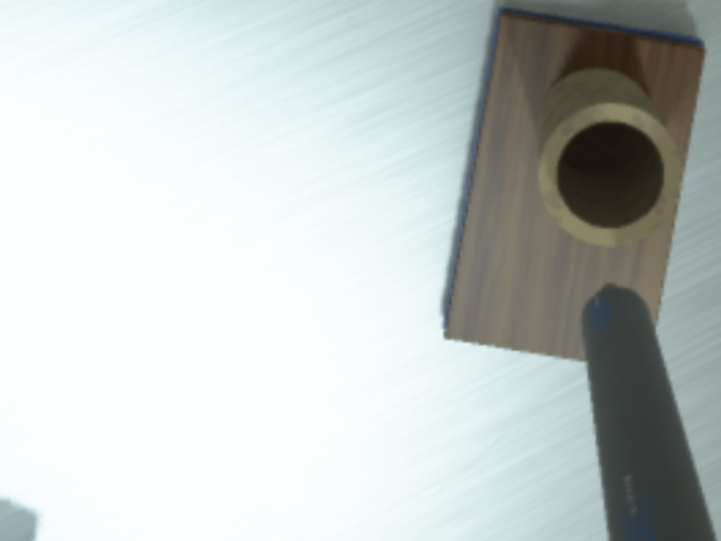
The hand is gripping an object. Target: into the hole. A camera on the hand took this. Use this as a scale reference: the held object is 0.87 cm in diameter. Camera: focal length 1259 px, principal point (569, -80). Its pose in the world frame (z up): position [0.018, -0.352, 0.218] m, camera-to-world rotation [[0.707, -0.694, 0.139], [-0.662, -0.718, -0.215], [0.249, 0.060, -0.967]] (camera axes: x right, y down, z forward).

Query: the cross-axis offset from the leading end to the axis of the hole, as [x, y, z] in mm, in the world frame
[9.5, 8.6, -0.3]
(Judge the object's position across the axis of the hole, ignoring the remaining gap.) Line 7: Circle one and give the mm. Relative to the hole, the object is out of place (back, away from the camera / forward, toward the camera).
Back, away from the camera, 12.2 mm
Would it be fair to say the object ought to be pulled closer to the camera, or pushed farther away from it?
pulled
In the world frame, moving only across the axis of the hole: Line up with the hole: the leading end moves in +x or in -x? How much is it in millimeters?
9.5 mm +x
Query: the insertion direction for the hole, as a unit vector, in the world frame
[0.13, -0.18, -0.98]
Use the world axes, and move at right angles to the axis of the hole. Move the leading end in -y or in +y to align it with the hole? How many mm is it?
8.6 mm +y
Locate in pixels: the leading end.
(608, 284)
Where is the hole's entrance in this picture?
(610, 174)
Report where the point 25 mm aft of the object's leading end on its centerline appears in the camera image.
(622, 350)
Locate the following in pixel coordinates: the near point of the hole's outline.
(597, 122)
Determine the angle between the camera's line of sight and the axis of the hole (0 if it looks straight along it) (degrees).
13
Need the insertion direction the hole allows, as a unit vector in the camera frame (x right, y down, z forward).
[-0.03, -0.02, 1.00]
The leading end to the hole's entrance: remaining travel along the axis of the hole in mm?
Hard to tell from nearly end-on: about 0 to 20 mm. A side view would settle it.
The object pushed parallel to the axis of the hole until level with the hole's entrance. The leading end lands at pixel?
(603, 262)
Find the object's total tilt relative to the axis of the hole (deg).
0
